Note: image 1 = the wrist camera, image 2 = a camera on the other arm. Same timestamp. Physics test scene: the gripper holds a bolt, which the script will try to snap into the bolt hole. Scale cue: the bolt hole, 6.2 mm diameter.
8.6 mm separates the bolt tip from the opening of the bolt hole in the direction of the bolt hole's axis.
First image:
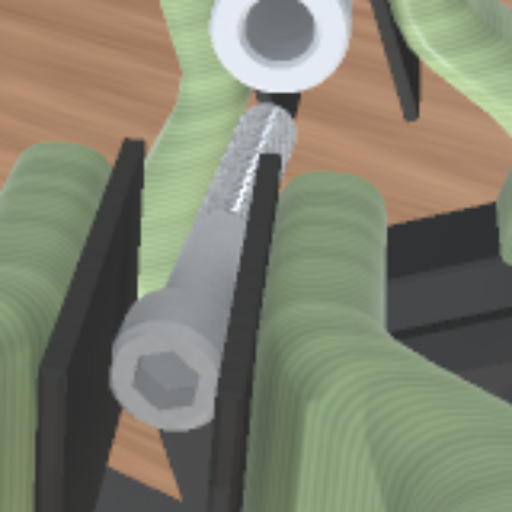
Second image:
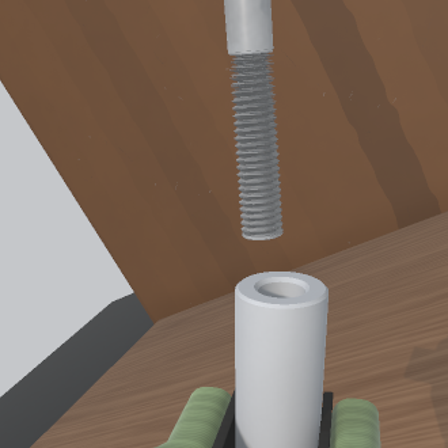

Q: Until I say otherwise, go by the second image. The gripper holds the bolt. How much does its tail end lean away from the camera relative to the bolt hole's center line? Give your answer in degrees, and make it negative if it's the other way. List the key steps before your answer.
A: Tip at (262, 234)
20 mm back along its center line: (250, 52)
If it were straight, that would be at (265, 52)
The difference has a component of 0.6 px further from the camera
At about 0.71 px/mm, that's 0.6 / 0.71 = 0.8 mm
Its tail end leans asin(0.8 / 20) = 2° that way, so its tip points nearer to the camera
Answer: 2

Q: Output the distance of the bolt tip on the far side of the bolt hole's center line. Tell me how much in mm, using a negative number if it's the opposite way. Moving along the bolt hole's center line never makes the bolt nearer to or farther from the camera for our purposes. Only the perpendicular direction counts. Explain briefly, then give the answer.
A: The second image: tip at (262, 234), bolt hole at (281, 286)
The first image: tip at (267, 129), bolt hole at (279, 30)
Let g be the gap along the axis, d the offset away from the second image's camera, and s the offset to the right in the second image
s ≈ -2.5 mm
In the second image it looks 6.1 mm out along the axis: 0.93 g + 0.38 d + 0.01 s = 6.1
In the first image it looks 8.3 mm out along the axis: 0.36 g - 0.78 d - 0.51 s = 8.3
Solving: g = 8.6 mm, d = -5.0 mm
Answer: -5.0

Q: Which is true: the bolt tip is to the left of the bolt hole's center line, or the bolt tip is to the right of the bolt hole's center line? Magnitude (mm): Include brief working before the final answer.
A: Tip at (262, 234), bolt hole at (281, 286)
Gap along the axis ≈ 8.6 mm
Pushed straight in, it lands at (261, 301)
Its miss has a component of 20.0 px to the left
Scale that way ≈ 7.91 px/mm
Offset = 20.0 / 7.91 = 2.5 mm
Answer: left, 2.5 mm

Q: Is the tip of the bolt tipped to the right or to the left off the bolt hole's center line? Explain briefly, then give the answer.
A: Tip at (262, 234)
20 mm back along its center line: (250, 52)
If it were straight, that would be at (265, 52)
The difference has a component of 14.8 px to the left
At about 9.43 px/mm, that's 14.8 / 9.43 = 1.6 mm
Its tail end leans asin(1.6 / 20) = 5° that way, so its tip points to the right
Answer: right
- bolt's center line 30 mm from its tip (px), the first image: (194, 310)
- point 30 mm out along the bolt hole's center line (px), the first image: (250, 184)
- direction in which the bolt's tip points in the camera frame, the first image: [0.24, -0.34, 0.91]
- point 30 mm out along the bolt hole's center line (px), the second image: (289, 36)
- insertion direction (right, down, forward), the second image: [-0.01, 0.90, 0.43]
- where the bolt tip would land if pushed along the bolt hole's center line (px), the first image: (275, 89)
